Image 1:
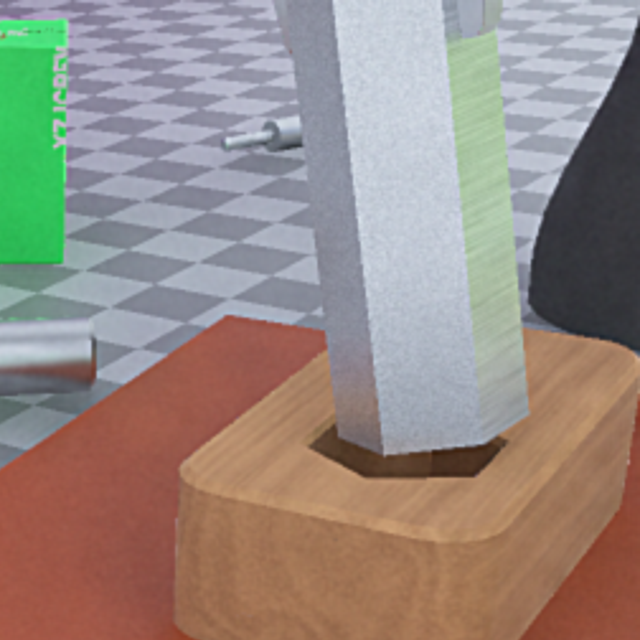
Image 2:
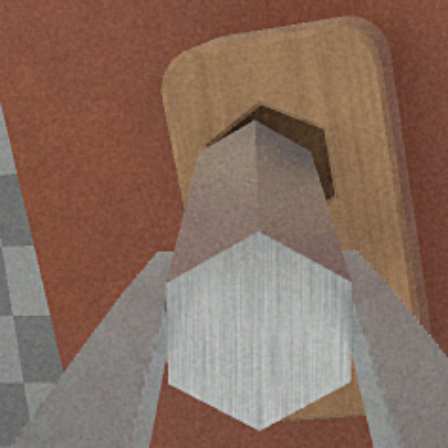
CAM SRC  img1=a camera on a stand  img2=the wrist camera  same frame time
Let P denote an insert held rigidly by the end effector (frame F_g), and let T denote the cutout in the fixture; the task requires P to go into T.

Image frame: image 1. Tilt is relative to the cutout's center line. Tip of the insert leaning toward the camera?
Yes
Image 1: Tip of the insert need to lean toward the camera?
No
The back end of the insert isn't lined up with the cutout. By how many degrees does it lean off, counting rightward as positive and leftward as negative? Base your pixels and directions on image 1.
-11°
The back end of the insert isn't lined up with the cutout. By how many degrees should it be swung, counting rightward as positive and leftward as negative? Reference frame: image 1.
+11°
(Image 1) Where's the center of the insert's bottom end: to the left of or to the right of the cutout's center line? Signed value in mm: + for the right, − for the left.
4.1
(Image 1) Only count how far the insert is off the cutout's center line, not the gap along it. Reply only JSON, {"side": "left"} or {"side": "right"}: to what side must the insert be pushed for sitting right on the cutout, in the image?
{"side": "left"}
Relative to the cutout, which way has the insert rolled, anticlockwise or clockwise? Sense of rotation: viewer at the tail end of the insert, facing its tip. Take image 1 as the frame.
clockwise
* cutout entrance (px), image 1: (403, 442)
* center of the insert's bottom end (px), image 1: (432, 425)
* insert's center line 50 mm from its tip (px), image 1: (399, 107)
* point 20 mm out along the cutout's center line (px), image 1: (416, 322)
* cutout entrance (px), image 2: (272, 170)
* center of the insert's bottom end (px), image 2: (255, 183)
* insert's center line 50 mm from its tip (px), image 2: (256, 249)
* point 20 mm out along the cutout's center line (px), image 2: (254, 193)
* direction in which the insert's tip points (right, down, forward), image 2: [-0.01, -0.22, 0.98]
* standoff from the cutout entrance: 2.9 mm
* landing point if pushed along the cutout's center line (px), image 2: (257, 179)
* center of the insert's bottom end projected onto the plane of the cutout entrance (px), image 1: (430, 442)
